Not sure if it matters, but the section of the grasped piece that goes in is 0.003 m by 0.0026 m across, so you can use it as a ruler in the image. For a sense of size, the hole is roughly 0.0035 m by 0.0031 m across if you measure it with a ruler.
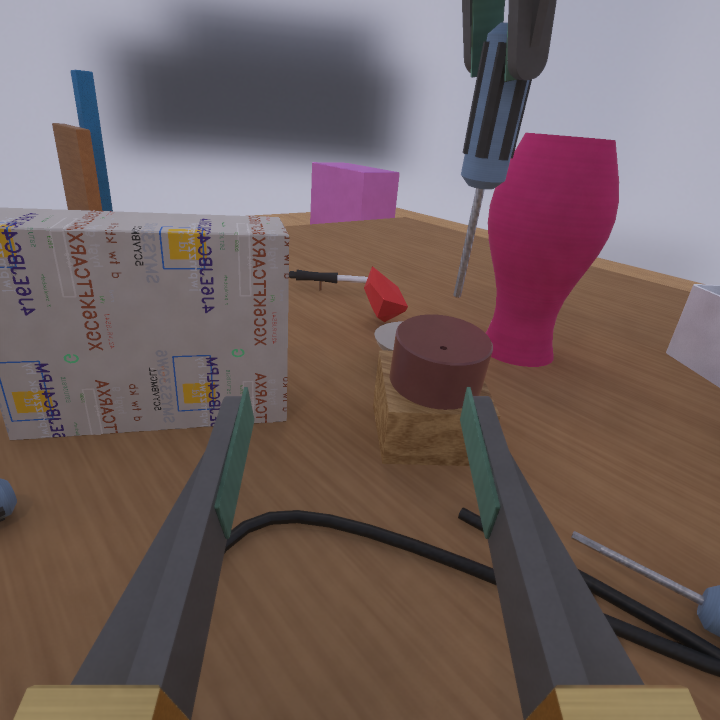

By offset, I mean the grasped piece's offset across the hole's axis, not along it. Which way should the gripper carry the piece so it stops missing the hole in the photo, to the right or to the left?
It should carry it to the left.
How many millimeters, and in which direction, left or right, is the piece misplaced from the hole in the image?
0.9 mm, right
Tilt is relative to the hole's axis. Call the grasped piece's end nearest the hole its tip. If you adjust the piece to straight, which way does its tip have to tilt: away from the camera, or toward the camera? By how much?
Away from the camera, 2 degrees
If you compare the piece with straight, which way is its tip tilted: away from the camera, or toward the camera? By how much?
Toward the camera, 2 degrees
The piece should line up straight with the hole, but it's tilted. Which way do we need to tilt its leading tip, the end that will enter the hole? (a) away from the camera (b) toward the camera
a
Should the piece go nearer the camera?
No
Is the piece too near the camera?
Yes
